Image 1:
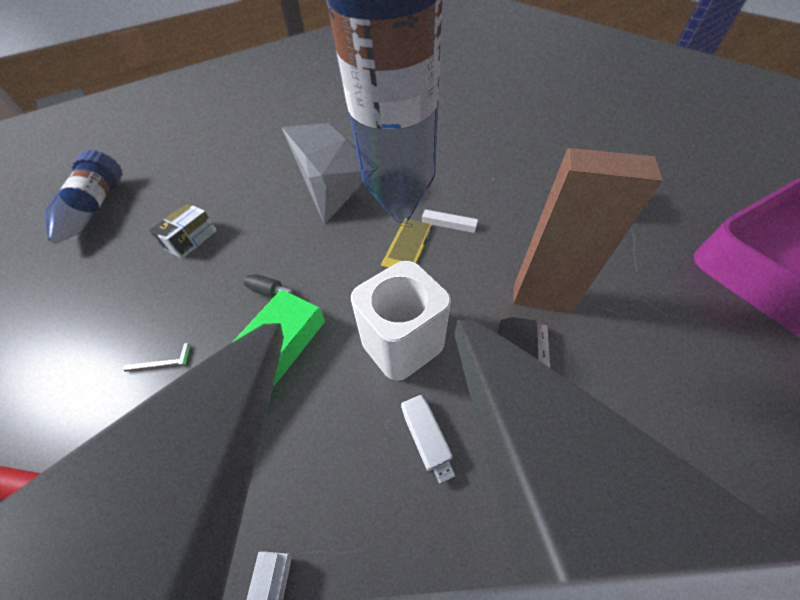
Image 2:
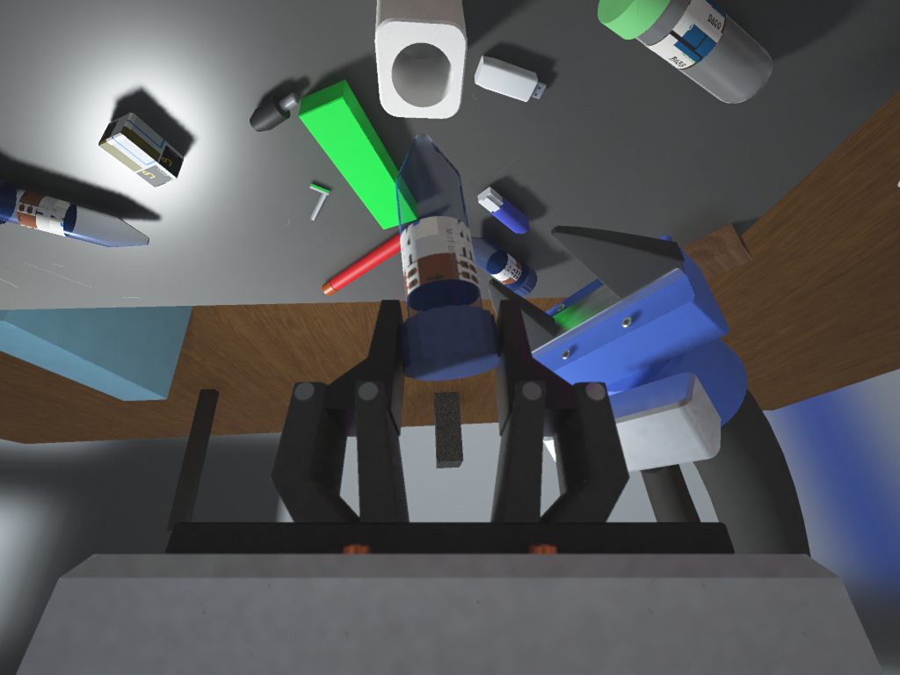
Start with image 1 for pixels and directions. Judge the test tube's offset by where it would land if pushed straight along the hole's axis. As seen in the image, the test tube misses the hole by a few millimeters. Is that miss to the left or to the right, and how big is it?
To the right, 2.5 mm
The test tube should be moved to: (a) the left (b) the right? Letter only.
a
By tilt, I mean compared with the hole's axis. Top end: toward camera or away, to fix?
away
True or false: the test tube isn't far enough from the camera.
False
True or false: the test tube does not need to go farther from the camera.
True
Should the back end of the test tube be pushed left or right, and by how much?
Right, 2°
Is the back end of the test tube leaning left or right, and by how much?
Left, 2°
